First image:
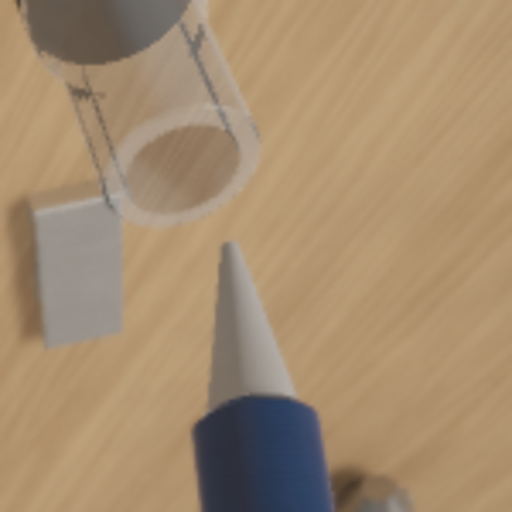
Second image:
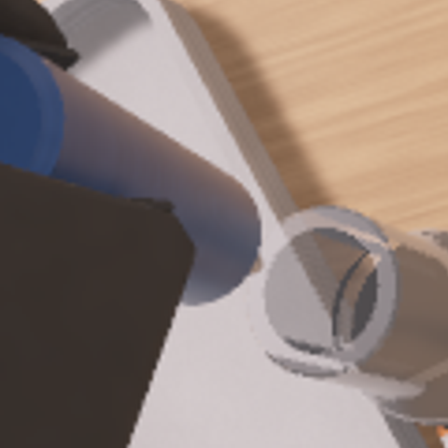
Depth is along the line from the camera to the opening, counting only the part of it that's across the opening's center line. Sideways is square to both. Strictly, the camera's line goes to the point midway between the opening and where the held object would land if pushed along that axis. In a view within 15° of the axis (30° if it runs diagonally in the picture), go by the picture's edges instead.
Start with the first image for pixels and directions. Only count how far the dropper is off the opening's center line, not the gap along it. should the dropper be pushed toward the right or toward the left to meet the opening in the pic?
toward the left
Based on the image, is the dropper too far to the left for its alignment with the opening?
No
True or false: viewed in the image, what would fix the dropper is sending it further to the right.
False
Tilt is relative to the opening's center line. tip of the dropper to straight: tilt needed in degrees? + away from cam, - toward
+6°
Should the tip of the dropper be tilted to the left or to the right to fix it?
The tip should be tilted to the left.
